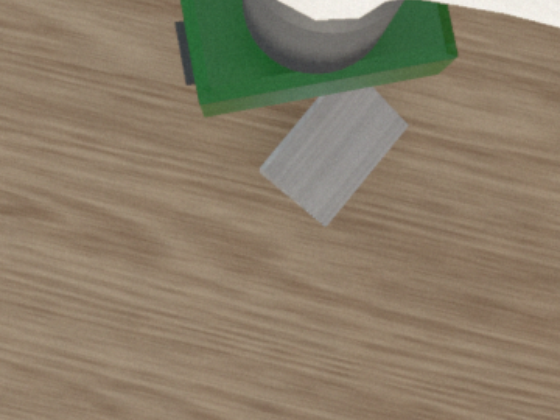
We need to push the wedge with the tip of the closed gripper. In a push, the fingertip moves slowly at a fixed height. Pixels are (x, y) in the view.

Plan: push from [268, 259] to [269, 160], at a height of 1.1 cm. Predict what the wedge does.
It slides, and turns clockwise by about 20° (seen from above).
